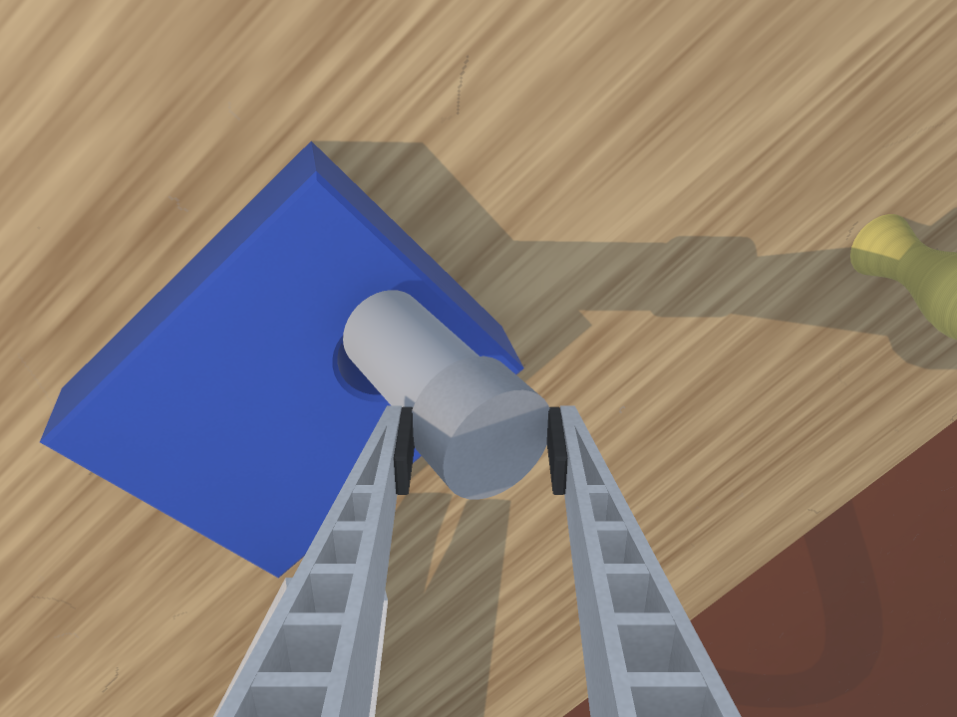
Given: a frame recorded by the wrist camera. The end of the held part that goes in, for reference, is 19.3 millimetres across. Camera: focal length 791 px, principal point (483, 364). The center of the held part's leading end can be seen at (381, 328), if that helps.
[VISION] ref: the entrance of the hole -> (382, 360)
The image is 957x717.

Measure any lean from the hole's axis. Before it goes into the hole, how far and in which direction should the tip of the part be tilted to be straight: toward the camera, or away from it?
6° away from the camera
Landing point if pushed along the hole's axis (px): (379, 319)
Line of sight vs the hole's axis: 31°
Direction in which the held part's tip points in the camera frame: [-0.53, -0.48, 0.70]
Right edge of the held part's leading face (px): (416, 313)
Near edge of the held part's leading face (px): (375, 295)
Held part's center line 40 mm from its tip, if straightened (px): (408, 432)

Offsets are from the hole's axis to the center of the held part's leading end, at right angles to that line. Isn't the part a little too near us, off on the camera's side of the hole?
Yes
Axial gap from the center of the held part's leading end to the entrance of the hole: 4.0 mm
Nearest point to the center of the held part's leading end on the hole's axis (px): (384, 369)
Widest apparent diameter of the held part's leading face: 79 px
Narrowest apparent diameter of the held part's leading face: 62 px
